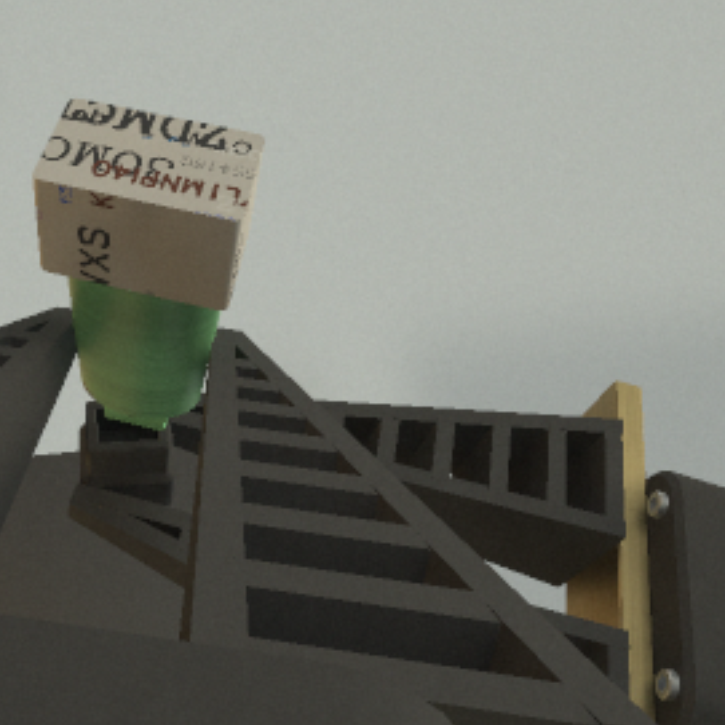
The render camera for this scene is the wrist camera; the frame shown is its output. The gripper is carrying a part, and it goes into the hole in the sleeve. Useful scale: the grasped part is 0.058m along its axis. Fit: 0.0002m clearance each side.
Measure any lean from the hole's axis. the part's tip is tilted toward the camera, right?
yes
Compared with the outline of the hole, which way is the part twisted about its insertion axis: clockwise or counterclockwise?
It's twisted clockwise.
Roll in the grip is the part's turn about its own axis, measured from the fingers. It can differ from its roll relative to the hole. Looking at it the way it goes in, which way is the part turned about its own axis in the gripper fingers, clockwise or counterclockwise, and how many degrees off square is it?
7° clockwise
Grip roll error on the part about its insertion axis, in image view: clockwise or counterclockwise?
clockwise
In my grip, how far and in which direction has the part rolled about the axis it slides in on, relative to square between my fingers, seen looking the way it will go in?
7° clockwise
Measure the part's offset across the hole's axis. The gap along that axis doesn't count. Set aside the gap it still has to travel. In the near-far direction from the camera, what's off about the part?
It's too near the camera.
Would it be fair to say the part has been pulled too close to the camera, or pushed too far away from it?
pulled
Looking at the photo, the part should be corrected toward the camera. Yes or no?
No
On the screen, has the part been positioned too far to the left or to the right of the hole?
It has been positioned too far to the right.
